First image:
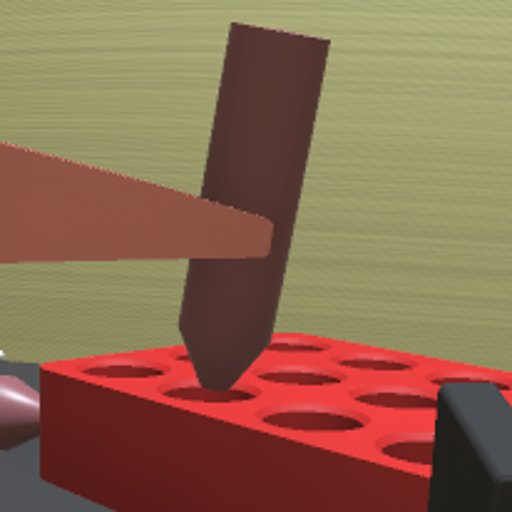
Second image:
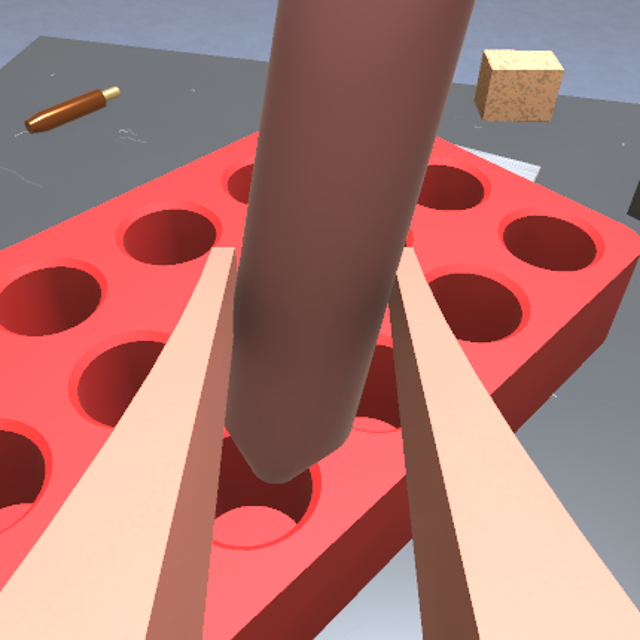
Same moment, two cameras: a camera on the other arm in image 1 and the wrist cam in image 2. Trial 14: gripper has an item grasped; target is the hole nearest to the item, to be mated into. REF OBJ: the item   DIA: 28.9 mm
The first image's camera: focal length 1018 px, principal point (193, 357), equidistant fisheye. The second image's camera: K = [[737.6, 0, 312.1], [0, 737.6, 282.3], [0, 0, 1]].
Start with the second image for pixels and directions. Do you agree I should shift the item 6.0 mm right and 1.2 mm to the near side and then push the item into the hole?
Not yet. That move goes the wrong way. Tilt the item's top 10° left and 8° to the near side, pivoting on its tip. Move the item 6.0 mm left and 1.2 mm to the near side. Then push it straight in.
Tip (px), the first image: (214, 384)
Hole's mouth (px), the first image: (209, 390)
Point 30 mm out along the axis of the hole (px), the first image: (212, 295)
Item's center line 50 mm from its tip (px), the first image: (244, 228)
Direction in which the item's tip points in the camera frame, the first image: [-0.17, 0.93, 0.34]
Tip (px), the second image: (273, 466)
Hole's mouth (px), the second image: (247, 480)
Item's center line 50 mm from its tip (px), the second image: (313, 283)
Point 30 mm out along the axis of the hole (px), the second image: (242, 394)
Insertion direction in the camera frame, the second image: [-0.02, 0.75, 0.66]
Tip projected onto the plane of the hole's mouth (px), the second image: (273, 474)
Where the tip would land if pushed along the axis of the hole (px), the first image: (214, 394)
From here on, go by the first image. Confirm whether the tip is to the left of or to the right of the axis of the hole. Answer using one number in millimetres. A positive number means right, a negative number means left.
+1.7
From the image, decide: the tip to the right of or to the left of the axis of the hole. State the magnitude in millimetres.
Right, 1.7 mm
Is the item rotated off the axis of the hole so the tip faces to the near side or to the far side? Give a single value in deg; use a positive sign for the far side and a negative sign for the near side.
+9
